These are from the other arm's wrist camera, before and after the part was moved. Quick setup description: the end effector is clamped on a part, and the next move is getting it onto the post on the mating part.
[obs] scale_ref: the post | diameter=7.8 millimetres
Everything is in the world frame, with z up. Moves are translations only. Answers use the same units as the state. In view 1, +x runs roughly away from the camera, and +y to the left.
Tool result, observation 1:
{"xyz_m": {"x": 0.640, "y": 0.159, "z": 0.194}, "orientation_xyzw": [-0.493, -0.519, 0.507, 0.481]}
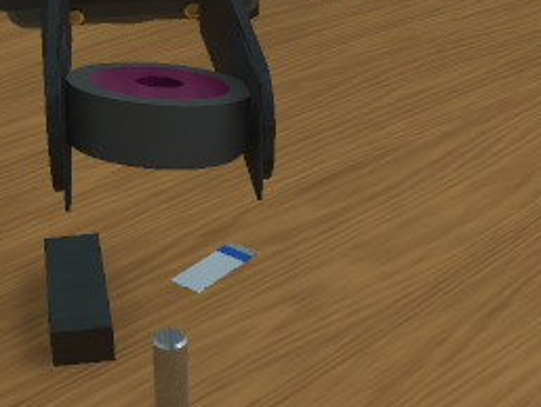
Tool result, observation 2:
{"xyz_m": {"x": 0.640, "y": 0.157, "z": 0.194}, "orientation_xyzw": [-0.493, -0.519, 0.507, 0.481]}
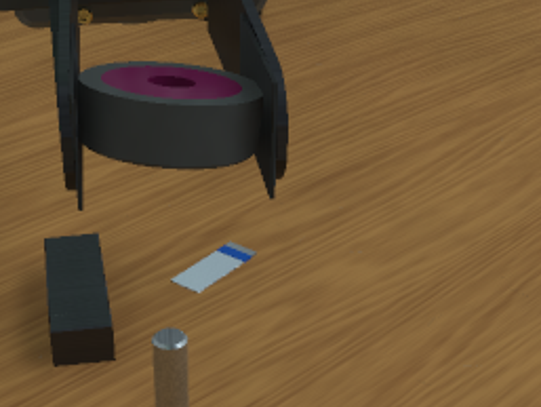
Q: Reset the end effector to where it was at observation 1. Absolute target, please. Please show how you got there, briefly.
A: Now at {"x": 0.640, "y": 0.157, "z": 0.194}
Move by {"x": 0.000, "y": 0.002, "z": 0.000}
x: 0.640 + 0.000 = 0.640
y: 0.157 + 0.002 = 0.159
z: 0.194 + 0.000 = 0.194
Final answer: {"x": 0.640, "y": 0.159, "z": 0.194}
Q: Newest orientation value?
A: [-0.493, -0.519, 0.507, 0.481]
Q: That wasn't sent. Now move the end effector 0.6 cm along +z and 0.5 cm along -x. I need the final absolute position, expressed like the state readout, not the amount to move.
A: {"x": 0.635, "y": 0.157, "z": 0.200}
